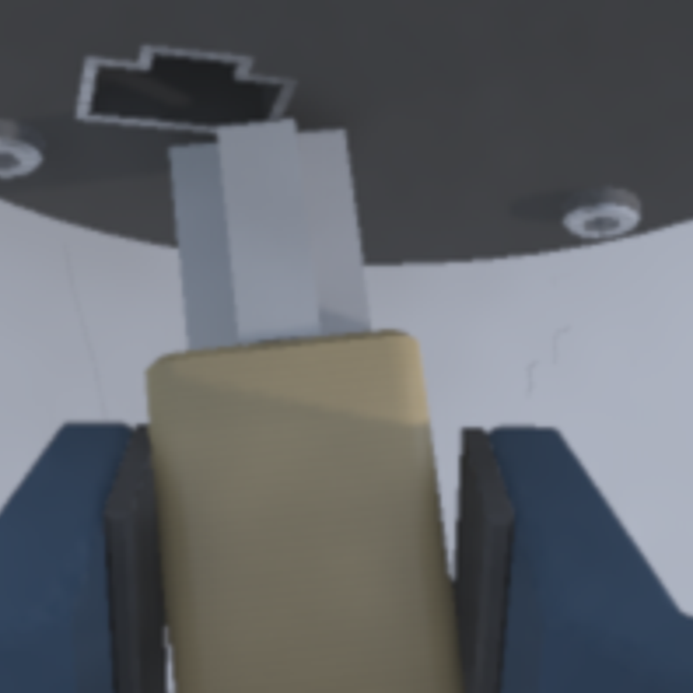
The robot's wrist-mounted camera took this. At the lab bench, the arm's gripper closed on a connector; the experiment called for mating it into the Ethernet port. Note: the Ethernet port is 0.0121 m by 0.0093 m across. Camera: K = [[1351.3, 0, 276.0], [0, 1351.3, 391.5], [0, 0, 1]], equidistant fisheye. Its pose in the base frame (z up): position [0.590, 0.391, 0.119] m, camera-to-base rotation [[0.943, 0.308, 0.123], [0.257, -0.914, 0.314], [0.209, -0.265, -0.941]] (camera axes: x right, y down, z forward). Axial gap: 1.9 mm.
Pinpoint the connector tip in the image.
(258, 155)
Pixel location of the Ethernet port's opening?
(183, 99)
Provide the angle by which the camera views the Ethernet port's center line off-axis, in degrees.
61.8
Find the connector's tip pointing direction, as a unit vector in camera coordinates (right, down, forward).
[-0.11, -0.96, 0.25]
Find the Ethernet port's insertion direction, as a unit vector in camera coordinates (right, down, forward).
[0.02, -0.96, 0.27]
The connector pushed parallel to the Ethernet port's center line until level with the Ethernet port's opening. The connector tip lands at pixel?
(258, 130)
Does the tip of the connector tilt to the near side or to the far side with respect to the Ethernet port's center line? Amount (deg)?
1.0° to the near side
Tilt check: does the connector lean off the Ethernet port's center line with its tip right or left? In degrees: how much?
7.1° left
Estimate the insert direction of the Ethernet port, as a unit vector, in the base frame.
[-0.25, 0.97, 0.00]
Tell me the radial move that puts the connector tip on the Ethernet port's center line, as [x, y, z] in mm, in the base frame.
[-5.6, -1.4, 3.4]
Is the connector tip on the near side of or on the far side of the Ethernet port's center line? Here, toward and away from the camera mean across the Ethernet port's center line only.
Far side
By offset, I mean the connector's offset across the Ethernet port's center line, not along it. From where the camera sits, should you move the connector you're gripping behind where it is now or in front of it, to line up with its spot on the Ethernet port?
In front
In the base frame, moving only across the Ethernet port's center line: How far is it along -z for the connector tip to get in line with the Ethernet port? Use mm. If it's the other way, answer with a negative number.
-3.4
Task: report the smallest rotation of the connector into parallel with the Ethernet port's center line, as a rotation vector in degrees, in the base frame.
[0, 0, -7]
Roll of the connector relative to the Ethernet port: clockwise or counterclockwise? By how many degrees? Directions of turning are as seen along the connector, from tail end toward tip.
13.3° counterclockwise
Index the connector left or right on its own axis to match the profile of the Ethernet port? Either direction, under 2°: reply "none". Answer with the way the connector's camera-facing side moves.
Right
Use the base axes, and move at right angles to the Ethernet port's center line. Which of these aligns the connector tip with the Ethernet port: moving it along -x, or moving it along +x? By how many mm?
5.6 mm -x
